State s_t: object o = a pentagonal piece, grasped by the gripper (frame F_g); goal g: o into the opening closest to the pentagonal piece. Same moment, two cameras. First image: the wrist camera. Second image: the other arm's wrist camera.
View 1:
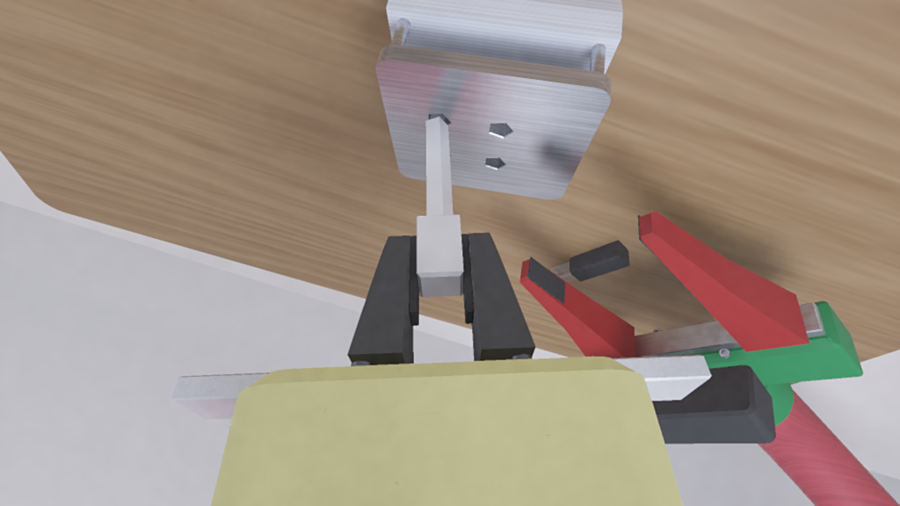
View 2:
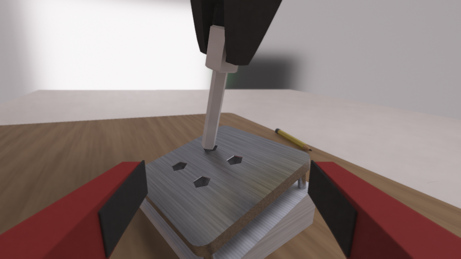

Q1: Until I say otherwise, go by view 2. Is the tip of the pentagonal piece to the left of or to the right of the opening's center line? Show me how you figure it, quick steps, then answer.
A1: Tip at (208, 146), opening at (210, 148)
Gap along the axis ≈ 1.6 mm
Pushed straight in, it lands at (208, 148)
Its miss has a component of 2.0 px left
Scale that way ≈ 1.47 px/mm
Offset = 2.0 / 1.47 = 1.4 mm
Answer: left
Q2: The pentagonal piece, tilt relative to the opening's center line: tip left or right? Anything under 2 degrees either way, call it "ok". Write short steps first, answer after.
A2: Tip at (208, 146)
50 mm back along its center line: (220, 73)
If it were straight, that would be at (190, 73)
The difference has a component of 29.3 px right
At about 1.7 px/mm, that's 29.3 / 1.7 = 17.2 mm
Its back end leans asin(17.2 / 50) = 20° that way, so its tip points left
Answer: left
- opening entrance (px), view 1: (438, 121)
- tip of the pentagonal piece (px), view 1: (436, 125)
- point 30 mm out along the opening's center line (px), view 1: (423, 187)
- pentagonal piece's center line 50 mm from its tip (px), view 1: (438, 222)
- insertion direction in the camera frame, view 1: [0.18, -0.93, 0.33]
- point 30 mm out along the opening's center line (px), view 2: (200, 107)
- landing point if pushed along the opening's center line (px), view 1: (436, 122)
